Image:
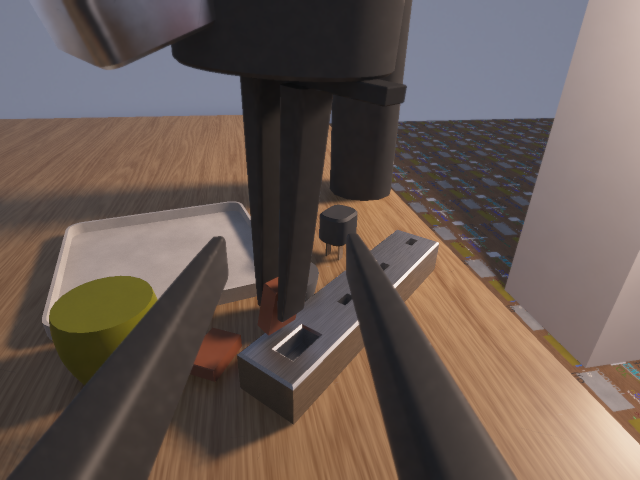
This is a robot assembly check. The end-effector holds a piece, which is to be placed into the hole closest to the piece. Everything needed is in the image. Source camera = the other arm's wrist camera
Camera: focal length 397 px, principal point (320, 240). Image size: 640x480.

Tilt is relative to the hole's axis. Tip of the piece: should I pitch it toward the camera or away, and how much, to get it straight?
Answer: Toward, 7.1°

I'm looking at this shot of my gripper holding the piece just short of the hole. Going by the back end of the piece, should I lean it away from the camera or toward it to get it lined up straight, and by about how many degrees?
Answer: Away from the camera, 7.1°

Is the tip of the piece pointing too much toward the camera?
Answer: No

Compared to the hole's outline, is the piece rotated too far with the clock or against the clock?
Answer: with

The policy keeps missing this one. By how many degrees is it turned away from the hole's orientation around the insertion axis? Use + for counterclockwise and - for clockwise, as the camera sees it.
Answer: -6.5°

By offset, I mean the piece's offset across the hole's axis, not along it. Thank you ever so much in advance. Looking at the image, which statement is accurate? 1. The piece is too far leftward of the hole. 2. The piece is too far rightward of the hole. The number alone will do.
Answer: 1

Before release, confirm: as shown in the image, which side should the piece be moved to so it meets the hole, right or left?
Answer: Right

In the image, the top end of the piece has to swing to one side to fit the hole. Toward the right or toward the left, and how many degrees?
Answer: Toward the left, 9.5°

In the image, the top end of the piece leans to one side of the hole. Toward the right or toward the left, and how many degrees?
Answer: Toward the right, 9.5°

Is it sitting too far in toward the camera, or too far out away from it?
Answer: Too far out away from it

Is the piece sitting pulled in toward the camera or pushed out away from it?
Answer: Pushed out away from the camera, 10 mm.
